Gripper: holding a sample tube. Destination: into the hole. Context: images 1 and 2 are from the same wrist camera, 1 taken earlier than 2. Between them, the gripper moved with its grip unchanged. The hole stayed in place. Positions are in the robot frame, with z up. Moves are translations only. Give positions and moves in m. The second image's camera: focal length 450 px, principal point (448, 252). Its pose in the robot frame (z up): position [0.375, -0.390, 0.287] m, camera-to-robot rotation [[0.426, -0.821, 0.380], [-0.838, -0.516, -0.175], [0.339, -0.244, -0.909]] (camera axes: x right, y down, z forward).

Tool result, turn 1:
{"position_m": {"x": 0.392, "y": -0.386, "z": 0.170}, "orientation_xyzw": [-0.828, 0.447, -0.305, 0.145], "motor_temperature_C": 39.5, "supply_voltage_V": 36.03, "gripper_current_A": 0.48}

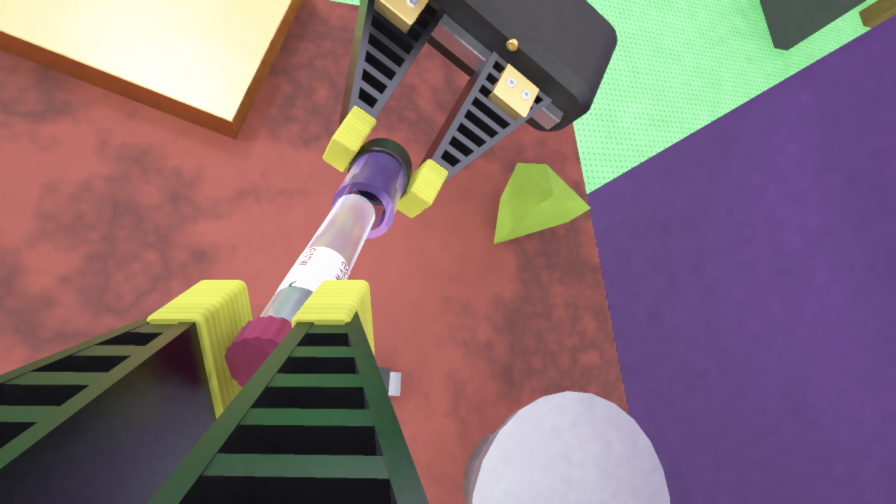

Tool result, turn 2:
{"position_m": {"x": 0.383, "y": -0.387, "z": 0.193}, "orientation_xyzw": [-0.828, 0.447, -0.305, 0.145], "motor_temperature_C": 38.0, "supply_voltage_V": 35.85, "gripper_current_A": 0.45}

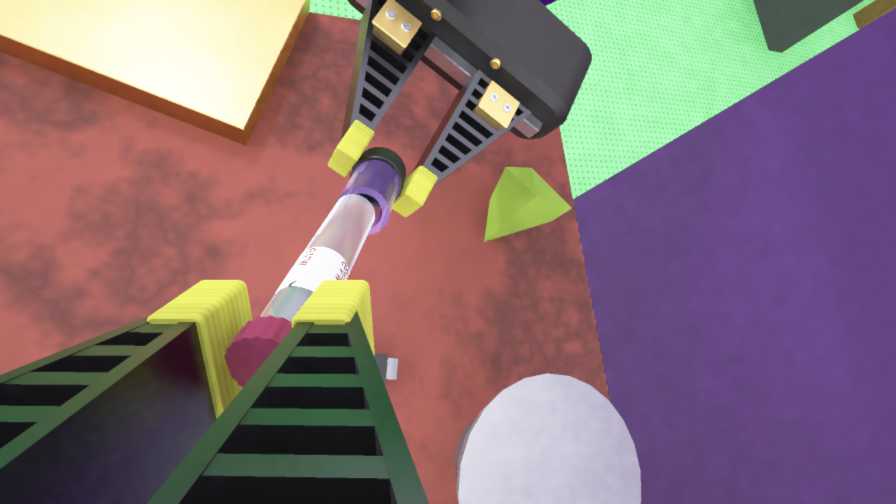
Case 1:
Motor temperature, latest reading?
38.0 C
